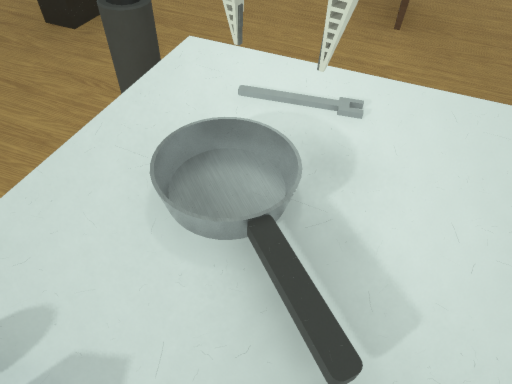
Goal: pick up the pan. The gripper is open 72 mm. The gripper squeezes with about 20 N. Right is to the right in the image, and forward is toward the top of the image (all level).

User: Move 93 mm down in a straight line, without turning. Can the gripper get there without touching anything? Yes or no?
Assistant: No
